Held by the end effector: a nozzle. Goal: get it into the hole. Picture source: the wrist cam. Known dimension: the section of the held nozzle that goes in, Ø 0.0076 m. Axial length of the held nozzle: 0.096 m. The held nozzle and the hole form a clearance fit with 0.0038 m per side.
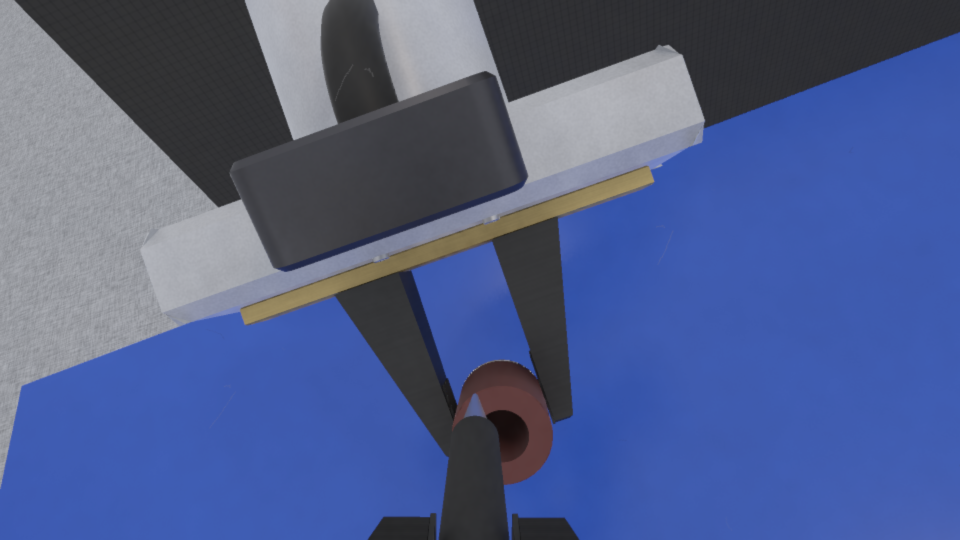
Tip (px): (475, 396)
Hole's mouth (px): (502, 436)
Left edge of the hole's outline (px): (475, 434)
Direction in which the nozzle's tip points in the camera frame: [-0.01, -0.06, 1.00]
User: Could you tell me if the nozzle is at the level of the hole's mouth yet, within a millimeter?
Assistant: No
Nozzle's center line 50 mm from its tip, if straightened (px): (463, 472)
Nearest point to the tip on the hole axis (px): (502, 447)
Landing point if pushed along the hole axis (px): (476, 387)
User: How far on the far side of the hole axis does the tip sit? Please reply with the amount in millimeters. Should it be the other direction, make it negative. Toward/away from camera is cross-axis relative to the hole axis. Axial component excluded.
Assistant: -13.4
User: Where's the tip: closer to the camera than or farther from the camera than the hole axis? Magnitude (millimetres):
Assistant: Closer, 13.4 mm
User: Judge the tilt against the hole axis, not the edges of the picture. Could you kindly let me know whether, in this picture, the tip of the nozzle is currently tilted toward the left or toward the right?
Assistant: The tip is tilted toward the left.
